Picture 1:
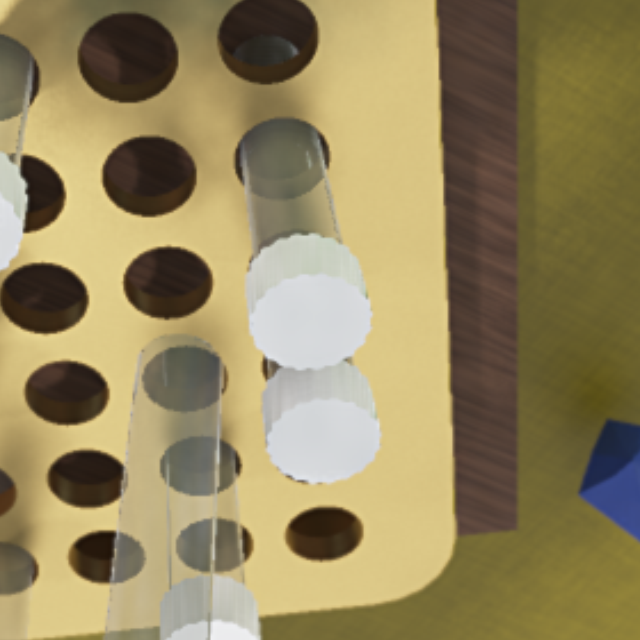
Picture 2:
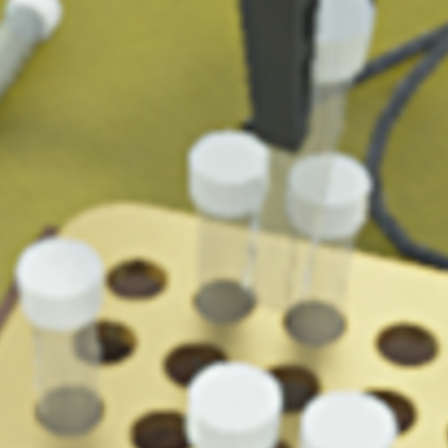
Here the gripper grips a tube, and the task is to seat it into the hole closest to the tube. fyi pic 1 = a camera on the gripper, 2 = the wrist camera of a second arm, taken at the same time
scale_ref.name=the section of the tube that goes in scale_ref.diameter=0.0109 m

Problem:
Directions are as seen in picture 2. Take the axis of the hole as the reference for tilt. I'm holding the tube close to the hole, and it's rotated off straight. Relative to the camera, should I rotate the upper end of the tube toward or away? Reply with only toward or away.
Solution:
away
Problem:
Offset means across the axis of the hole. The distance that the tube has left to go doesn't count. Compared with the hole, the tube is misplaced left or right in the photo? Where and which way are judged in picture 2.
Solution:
Left
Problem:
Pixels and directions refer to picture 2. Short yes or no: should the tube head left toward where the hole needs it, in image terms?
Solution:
No
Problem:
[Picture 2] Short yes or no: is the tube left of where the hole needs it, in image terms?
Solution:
Yes
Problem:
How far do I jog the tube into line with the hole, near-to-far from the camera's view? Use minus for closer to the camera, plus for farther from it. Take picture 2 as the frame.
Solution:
-2.7 mm
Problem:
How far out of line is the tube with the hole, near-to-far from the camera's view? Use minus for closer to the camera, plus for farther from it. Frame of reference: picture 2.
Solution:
+2.7 mm
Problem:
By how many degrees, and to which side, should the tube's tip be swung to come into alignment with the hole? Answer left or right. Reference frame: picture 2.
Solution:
4 degrees, right
